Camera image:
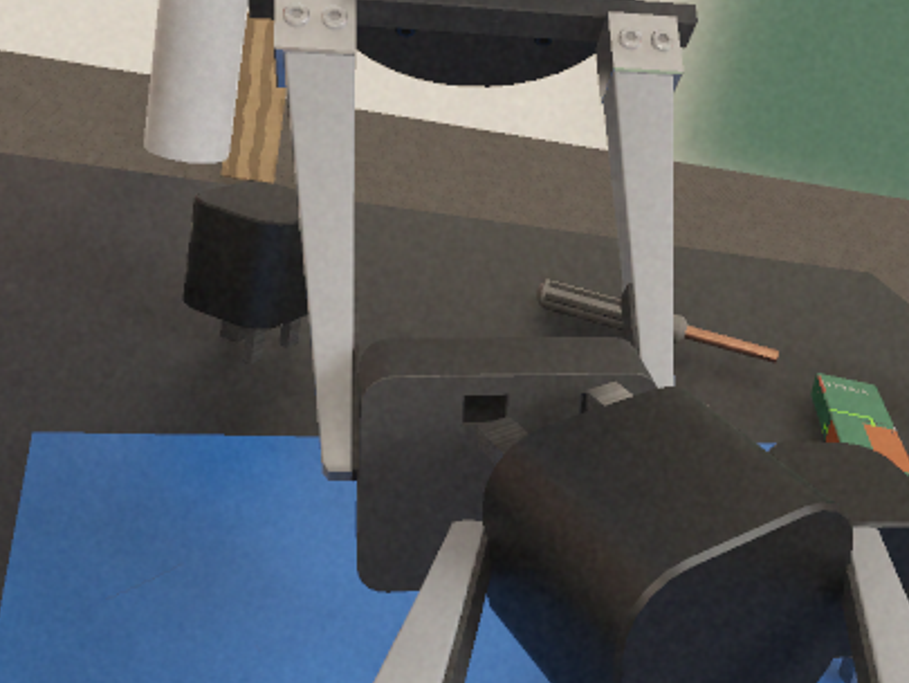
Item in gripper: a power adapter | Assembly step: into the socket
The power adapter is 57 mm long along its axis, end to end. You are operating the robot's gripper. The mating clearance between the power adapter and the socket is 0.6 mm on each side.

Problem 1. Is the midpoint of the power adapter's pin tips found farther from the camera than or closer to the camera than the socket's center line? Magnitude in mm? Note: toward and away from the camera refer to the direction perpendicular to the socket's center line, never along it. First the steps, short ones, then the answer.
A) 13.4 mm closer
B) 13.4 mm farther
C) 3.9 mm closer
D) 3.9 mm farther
Tip at (548, 455), socket at (540, 453)
Gap along the axis ≈ 8.4 mm
Pushed straight in, it lands at (541, 434)
Its miss has a component of 18.1 px closer to the camera
Scale that way ≈ 4.63 px/mm
Offset = 18.1 / 4.63 = 3.9 mm
=> C

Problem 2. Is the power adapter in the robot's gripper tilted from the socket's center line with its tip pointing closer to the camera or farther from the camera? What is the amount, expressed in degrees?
closer, 11°

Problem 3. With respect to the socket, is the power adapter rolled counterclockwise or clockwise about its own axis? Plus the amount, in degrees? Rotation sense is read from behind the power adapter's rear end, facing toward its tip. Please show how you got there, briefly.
Across its tip, its midline runs from (478, 480) to (613, 432)
Matched to the socket, that would run from (478, 472) to (612, 439)
So it's rolled about 7° counterclockwise
=> counterclockwise, 7°

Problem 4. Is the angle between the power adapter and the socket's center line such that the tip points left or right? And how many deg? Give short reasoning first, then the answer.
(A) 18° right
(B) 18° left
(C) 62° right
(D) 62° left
Tip at (548, 455)
50 mm back along its center line: (712, 615)
If it were straight, that would be at (603, 619)
The difference has a component of 106.9 px right
At about 6.81 px/mm, that's 106.9 / 6.81 = 15.7 mm
Its rear end leans asin(15.7 / 50) = 18° that way, so its tip points left
=> B
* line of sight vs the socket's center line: 29°
